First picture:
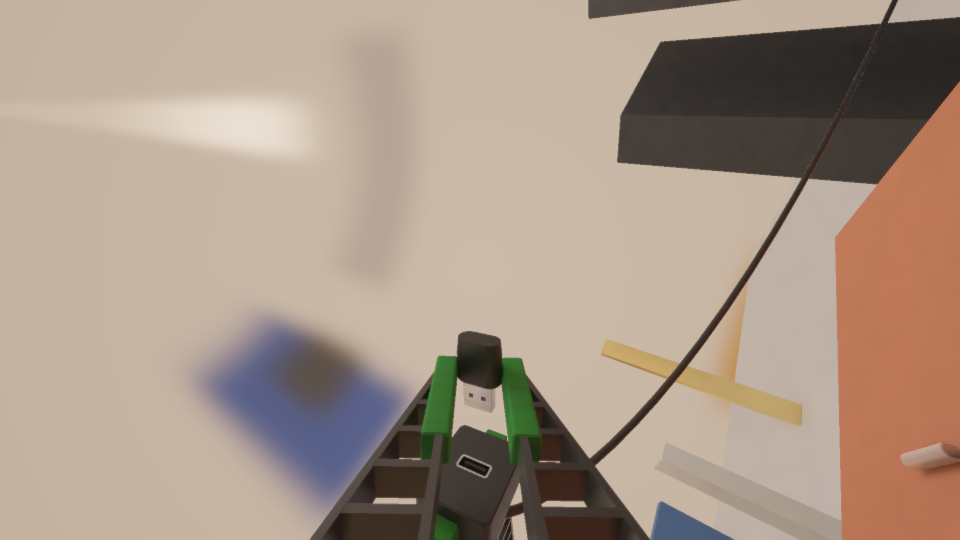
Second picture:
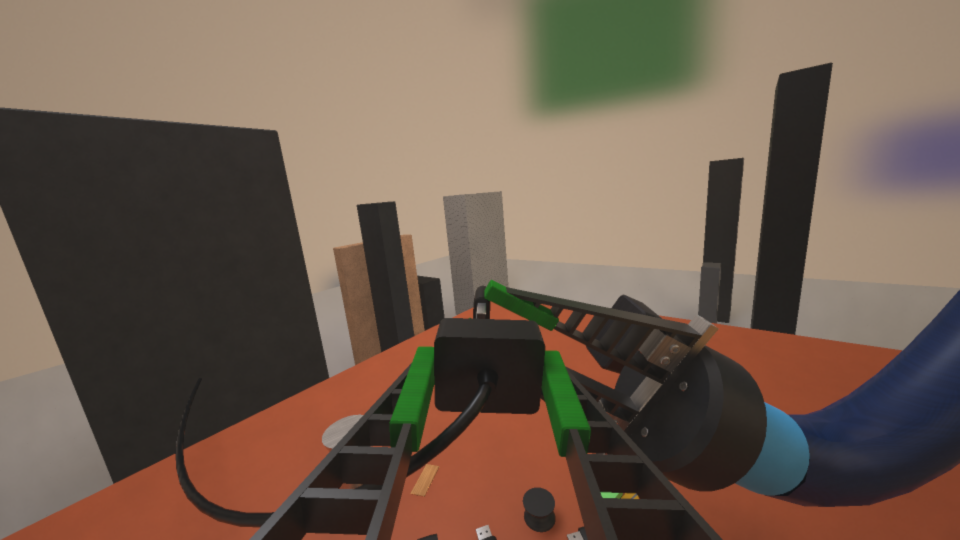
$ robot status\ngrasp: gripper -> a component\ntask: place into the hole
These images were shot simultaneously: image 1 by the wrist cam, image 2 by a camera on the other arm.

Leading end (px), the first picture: (479, 405)
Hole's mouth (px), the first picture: (474, 465)
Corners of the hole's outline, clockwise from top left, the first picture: (463, 455), (490, 467), (485, 477), (457, 464)
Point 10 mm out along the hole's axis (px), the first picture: (474, 446)
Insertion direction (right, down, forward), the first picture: [-0.04, 0.96, 0.27]
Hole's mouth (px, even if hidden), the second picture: (487, 354)
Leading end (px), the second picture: (480, 324)
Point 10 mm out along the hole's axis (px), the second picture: (487, 341)
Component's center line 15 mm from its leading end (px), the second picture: (481, 310)
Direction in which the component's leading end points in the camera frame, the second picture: [-0.04, 0.33, -0.94]
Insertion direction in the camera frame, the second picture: [-0.01, 0.30, -0.96]
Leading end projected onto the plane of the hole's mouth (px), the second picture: (479, 353)
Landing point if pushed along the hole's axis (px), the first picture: (477, 460)
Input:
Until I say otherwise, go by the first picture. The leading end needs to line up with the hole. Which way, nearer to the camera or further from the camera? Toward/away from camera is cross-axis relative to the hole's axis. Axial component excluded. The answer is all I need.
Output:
Nearer
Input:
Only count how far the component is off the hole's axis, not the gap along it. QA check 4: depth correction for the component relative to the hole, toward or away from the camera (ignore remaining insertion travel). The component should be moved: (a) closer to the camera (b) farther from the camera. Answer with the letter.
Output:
a
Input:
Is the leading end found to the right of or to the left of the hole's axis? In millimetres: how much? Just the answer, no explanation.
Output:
1.3 mm right
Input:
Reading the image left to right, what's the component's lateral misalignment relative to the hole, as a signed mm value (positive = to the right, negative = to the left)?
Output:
+1.3 mm
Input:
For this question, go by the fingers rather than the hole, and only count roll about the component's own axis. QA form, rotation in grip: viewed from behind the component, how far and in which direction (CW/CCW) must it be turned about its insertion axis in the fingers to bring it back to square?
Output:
25.8° CCW
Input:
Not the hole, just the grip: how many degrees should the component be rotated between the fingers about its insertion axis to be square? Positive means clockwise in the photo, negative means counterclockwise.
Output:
-25.8°
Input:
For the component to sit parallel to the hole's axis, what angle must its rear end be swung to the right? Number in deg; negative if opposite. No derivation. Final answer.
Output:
2.4
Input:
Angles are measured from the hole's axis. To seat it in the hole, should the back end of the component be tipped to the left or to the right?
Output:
right
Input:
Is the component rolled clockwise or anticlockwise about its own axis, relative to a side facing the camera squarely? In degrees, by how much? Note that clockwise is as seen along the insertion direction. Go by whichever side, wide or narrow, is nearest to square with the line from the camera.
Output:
25.5 deg clockwise
